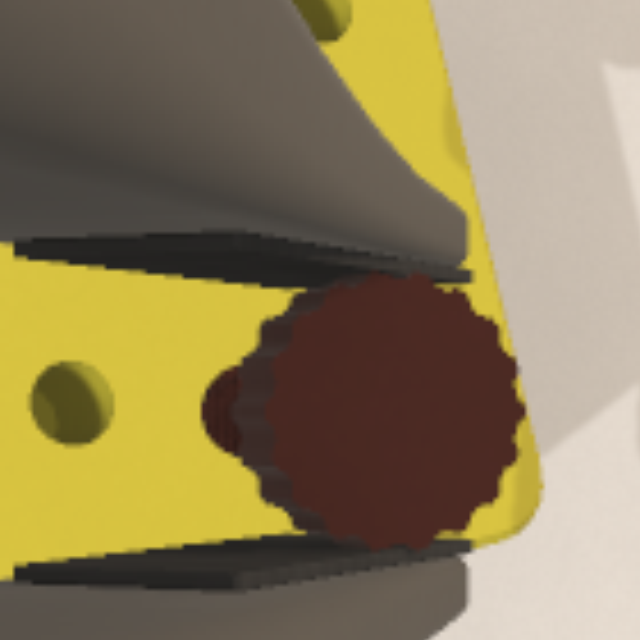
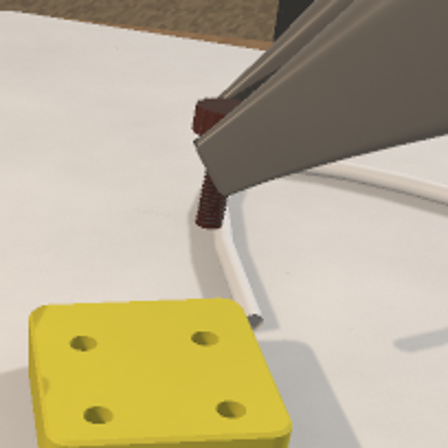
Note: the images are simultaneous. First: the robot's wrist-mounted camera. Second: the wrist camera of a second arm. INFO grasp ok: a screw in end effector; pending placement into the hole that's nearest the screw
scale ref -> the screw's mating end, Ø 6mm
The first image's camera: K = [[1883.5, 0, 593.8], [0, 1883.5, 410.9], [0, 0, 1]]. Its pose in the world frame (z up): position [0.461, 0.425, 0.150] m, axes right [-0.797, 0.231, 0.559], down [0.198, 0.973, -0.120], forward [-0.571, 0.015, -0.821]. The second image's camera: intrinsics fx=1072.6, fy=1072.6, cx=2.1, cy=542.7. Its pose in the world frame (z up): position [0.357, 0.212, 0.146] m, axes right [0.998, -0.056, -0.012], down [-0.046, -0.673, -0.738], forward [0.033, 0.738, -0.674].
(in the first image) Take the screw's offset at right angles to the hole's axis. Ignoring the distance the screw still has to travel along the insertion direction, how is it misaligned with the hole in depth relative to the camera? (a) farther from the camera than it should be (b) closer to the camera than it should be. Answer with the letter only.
a
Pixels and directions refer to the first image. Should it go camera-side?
Yes.
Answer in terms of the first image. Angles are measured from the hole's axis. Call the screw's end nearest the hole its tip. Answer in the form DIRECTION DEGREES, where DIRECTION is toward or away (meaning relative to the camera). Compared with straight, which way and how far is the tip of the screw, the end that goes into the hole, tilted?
away 7
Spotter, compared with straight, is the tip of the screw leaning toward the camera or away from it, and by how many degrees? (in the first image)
Away from the camera, 7°
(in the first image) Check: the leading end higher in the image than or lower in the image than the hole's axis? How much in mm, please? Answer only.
Lower, 4 mm
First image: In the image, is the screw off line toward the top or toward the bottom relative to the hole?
Toward the bottom
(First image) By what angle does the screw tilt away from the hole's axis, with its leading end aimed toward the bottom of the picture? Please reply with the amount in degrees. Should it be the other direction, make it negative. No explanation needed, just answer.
-5
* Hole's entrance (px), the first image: (72,403)
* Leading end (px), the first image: (245,411)
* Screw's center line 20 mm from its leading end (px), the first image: (370,411)
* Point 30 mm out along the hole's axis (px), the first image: (239,341)
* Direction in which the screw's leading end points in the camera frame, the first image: [-0.49, 0.00, 0.87]
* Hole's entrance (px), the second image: (204,338)
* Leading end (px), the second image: (208,224)
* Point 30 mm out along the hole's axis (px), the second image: (221,212)
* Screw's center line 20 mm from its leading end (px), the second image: (228,127)
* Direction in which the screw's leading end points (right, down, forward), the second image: [-0.09, 0.80, 0.59]
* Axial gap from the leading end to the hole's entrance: 25 mm
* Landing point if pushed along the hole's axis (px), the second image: (195,329)
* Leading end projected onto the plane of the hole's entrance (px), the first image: (104,452)
